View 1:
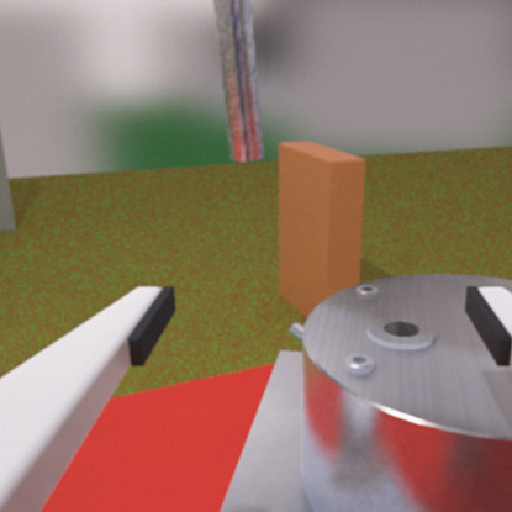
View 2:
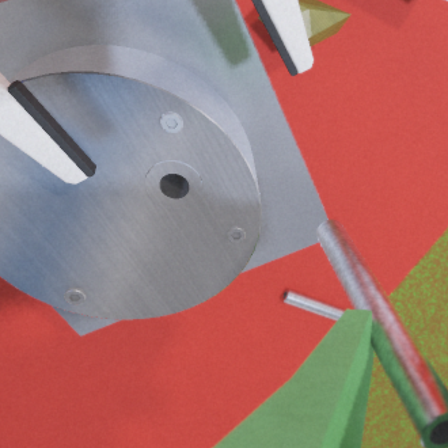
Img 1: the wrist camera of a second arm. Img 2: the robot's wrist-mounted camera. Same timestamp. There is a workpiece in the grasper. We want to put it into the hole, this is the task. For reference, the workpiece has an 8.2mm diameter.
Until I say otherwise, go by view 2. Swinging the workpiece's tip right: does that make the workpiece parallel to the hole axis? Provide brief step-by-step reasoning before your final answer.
Tip at (330, 232)
50 mm back along its center line: (382, 324)
If it were straight, that would be at (372, 341)
The difference has a component of 10.2 px right
At about 4.61 px/mm, that's 10.2 / 4.61 = 2.2 mm
Its tail end leans asin(2.2 / 50) = 3° that way, so its tip points left
Answer: yes

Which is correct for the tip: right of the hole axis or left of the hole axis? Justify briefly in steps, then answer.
Tip at (330, 232), hole at (174, 186)
Gap along the axis ≈ 36.0 mm
Pushed straight in, it lands at (311, 183)
Its miss has a component of 136.4 px right
Scale that way ≈ 3.21 px/mm
Offset = 136.4 / 3.21 = 42.5 mm
Answer: right

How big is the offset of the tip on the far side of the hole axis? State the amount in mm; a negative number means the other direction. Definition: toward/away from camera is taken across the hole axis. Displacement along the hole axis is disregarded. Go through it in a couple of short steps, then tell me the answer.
View 2: tip at (330, 232), hole at (174, 186)
View 1: tip at (247, 157), hole at (401, 329)
Let g be the gap along the axis, d the offset away from view 2's camera, and s the offset to the right in view 2
s ≈ 42.5 mm
In view 2 it looks 5.0 mm out along the axis: 0.4 g + 0.88 d - 0.26 s = 5.0
In view 1 it looks 38.4 mm out along the axis: 0.91 g + 0.4 d + 0.11 s = 38.4
Solving: g = 36.3 mm, d = 1.7 mm
Answer: +1.7

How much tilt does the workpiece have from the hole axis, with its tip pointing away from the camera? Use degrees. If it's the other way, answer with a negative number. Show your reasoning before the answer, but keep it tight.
Tip at (330, 232)
50 mm back along its center line: (382, 324)
If it were straight, that would be at (372, 341)
The difference has a component of 15.2 px closer to the camera
At about 3.62 px/mm, that's 15.2 / 3.62 = 4.2 mm
Its tail end leans asin(4.2 / 50) = 5° that way, so its tip points farther from the camera
Answer: +5
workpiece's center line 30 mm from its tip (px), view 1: (234, 24)
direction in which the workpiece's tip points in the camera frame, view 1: [0.05, 0.91, 0.41]
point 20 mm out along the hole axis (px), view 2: (170, 214)
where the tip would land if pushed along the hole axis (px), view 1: (250, 294)

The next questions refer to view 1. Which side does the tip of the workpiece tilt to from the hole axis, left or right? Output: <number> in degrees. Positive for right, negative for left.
+4
